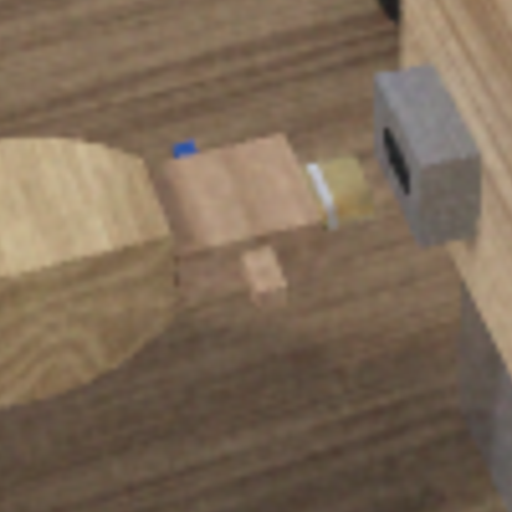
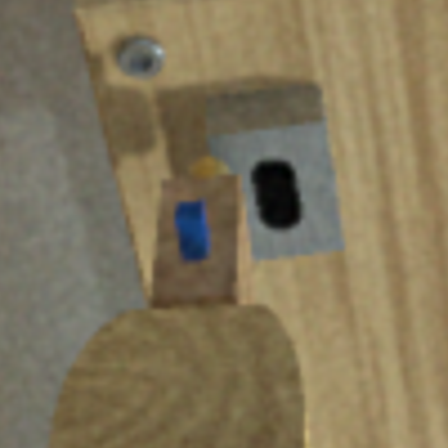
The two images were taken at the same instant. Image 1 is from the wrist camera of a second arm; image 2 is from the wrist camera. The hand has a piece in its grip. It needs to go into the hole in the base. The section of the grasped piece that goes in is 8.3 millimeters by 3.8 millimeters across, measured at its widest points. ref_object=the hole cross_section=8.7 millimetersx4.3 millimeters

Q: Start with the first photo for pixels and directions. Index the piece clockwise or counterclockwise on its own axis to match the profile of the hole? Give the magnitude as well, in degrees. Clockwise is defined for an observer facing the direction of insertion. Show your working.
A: Across its tip, its midline runs from (351, 161) to (374, 210)
Matched to the hole, that would run from (351, 163) to (374, 209)
So it's rolled about 3° clockwise
Answer: Counterclockwise, 3 degrees
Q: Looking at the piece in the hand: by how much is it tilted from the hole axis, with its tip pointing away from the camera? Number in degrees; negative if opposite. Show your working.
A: If it were straight, the piece would be seen about 78° from end-on
It's seen about 78° from end-on
Its tail end leans 78 - 78 = 0°
Answer: 0
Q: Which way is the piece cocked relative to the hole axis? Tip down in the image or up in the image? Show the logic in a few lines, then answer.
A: Tip at (363, 185)
30 mm back along its center line: (76, 255)
If it were straight, that would be at (74, 244)
The difference has a component of 11.1 px down in the image
At about 9.98 px/mm, that's 11.1 / 9.98 = 1.1 mm
Its tail end leans asin(1.1 / 30) = 2° that way, so its tip points up in the image
Answer: Up
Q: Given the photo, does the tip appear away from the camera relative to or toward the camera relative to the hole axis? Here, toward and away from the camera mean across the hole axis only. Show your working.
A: The first photo: tip at (363, 185), hole at (397, 160)
The second photo: tip at (212, 190), hole at (277, 194)
Let g be the gap along the axis, d the offset away from the first photo's camera, and s the offset downward in the first photo
s ≈ 1.8 mm
In the first photo it looks 4.0 mm out along the axis: 0.97 g + 0.23 d = 4.0
In the second photo it looks -5.9 mm across the axis (right is positive): -0.74 d - 0.67 s = -5.9
Solving: g = 2.6 mm, d = 6.3 mm
Answer: Away
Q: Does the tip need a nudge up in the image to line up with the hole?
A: Yes
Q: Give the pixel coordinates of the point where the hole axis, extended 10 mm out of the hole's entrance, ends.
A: (301, 179)
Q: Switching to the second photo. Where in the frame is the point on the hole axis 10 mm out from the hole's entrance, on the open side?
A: (280, 265)
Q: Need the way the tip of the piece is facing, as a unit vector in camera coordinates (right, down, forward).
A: [0.06, -0.50, 0.87]
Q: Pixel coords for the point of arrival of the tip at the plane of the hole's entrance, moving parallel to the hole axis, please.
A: (213, 173)
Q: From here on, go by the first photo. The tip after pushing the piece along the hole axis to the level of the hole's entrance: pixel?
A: (386, 181)
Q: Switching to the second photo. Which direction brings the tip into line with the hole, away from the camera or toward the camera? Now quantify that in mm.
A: Away, 2.6 mm
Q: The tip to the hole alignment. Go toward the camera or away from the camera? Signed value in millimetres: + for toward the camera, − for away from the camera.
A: -2.6
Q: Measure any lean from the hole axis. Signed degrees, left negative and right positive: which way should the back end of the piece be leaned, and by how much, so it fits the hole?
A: +2°
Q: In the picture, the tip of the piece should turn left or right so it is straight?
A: left
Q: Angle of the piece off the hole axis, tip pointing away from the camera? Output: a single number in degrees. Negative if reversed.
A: -1
